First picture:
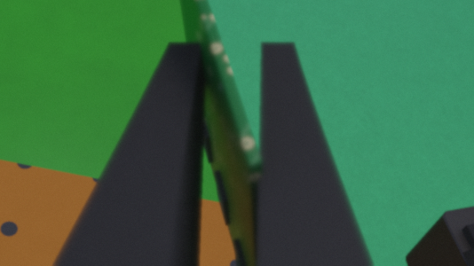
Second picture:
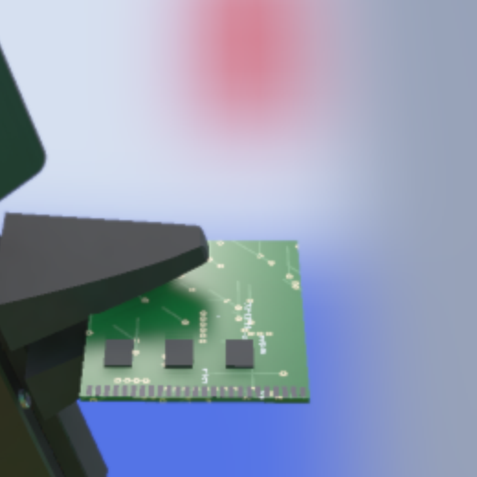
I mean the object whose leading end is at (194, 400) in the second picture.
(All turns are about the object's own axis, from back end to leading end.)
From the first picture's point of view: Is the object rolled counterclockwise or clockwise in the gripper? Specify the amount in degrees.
Counterclockwise, 17°
